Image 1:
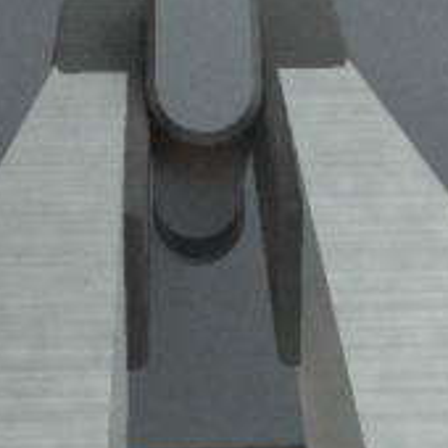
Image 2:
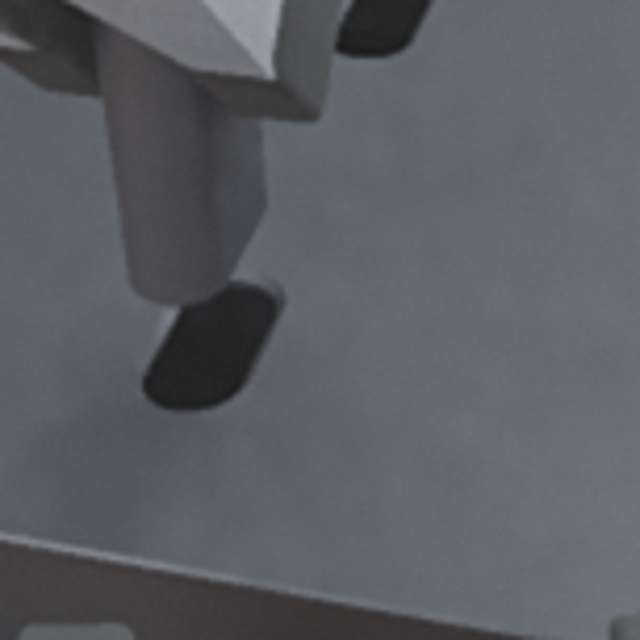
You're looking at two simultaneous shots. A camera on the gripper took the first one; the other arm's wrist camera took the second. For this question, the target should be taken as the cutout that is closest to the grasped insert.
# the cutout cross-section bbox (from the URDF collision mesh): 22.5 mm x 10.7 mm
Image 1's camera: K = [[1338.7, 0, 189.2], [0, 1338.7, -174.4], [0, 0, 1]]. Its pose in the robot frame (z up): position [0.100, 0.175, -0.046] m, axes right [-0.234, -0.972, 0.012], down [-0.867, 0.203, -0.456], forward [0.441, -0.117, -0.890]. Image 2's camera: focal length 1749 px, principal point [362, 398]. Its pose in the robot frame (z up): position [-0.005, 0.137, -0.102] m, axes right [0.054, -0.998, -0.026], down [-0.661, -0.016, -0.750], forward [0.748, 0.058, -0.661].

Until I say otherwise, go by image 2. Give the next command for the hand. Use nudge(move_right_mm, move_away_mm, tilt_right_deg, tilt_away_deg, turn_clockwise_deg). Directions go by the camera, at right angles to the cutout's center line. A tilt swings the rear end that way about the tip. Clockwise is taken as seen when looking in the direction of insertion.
nudge(0.0, 0.1, 0, 0, 0)
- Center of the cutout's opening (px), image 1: [194, 166]
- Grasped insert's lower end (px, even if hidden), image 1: [195, 144]
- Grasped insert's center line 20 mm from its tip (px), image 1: [198, 98]
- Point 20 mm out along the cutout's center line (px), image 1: [196, 127]
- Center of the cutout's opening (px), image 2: [210, 336]
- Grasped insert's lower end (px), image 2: [200, 246]
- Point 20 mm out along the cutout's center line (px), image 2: [193, 180]
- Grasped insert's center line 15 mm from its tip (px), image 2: [186, 120]
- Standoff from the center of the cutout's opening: 12.0 mm
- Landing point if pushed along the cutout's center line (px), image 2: [210, 336]
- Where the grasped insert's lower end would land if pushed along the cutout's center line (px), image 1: [194, 167]
